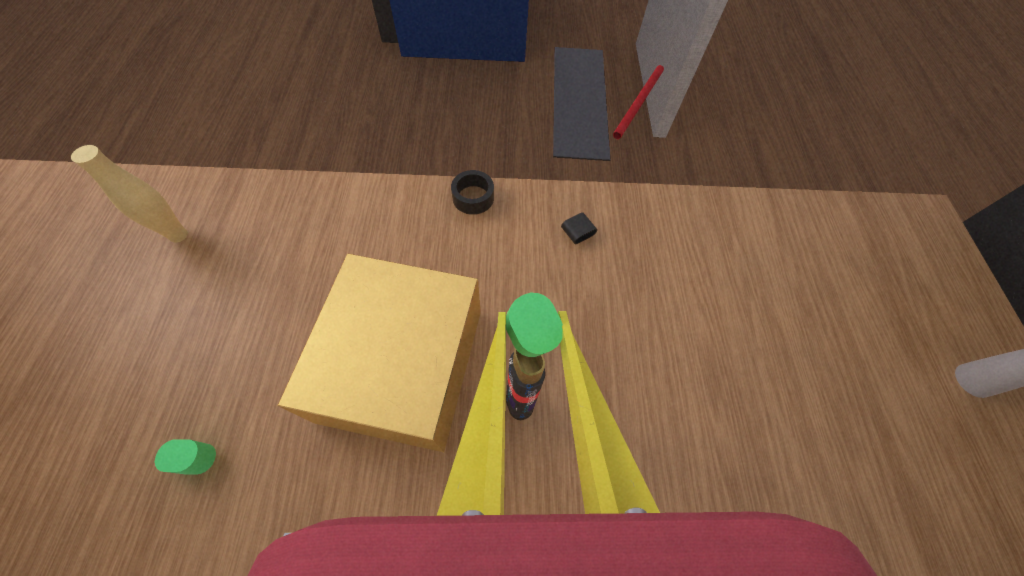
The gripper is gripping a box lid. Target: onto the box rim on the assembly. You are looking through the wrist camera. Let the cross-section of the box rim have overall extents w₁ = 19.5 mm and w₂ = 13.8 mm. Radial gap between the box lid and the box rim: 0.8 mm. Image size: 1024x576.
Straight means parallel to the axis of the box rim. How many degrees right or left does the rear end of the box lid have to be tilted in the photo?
7° left.
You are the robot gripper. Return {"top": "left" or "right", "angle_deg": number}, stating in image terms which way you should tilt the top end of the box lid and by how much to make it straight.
{"top": "left", "angle_deg": 7}
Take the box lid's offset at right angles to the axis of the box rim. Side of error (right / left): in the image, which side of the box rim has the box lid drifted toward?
Left
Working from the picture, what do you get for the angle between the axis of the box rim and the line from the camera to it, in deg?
19°
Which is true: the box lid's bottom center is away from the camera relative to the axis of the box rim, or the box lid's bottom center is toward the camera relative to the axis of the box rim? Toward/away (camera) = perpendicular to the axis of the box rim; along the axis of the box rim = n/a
Away
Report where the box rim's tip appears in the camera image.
[529, 357]
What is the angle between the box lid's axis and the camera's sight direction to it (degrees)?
11°
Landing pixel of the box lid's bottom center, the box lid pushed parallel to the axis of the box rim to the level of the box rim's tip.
[525, 352]
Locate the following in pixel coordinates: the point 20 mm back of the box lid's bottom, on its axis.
[535, 323]
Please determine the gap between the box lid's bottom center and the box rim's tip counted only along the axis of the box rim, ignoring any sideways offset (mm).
31.8 mm
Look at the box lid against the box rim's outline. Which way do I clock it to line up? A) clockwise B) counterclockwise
A
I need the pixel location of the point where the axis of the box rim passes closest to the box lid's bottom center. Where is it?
[534, 334]
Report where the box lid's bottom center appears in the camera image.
[529, 329]
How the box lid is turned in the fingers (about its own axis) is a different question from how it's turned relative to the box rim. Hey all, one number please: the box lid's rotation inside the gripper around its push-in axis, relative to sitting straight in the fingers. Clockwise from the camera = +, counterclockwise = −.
-25°
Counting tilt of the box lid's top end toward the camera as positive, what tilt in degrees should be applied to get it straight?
-14°
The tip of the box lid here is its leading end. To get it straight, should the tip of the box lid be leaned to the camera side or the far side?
Lean it 14° to the camera side.
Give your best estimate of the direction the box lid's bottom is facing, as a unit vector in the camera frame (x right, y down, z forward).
[-0.10, 0.22, 0.97]
